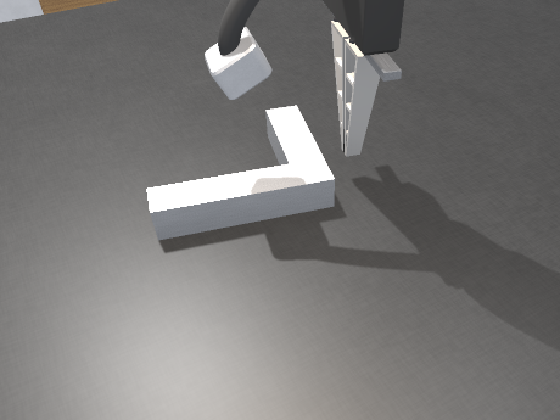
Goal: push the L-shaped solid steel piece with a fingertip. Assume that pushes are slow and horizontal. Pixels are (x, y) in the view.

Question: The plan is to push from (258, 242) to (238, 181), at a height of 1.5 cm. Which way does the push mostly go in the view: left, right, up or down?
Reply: up

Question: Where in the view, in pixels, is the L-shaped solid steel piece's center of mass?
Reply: (263, 177)

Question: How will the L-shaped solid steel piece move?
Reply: It slides, and turns clockwise by about 15° (seen from above).
